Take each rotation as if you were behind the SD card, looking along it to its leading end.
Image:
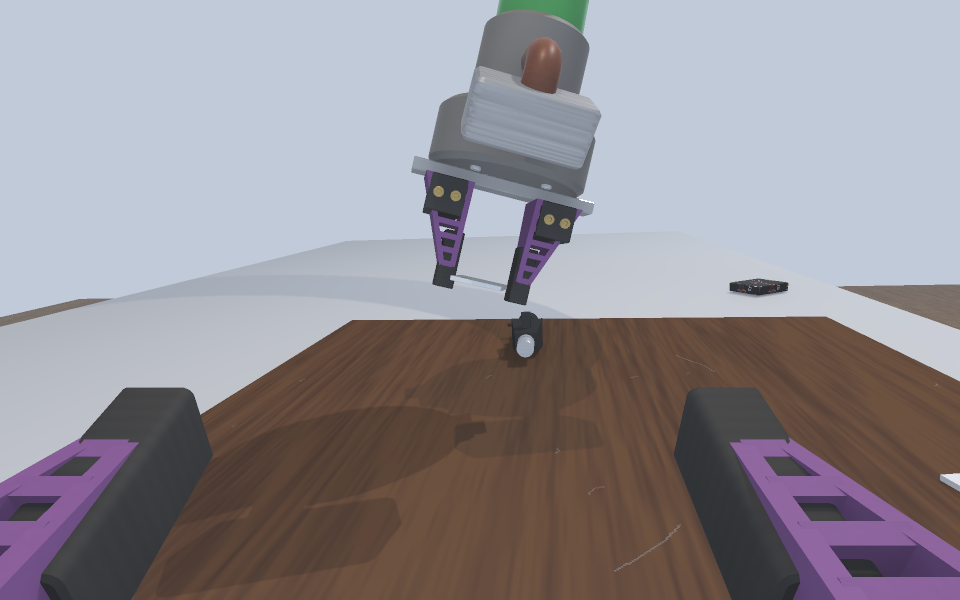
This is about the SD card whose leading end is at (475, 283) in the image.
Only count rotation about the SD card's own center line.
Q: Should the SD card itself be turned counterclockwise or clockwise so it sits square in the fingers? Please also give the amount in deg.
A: counterclockwise, 1°
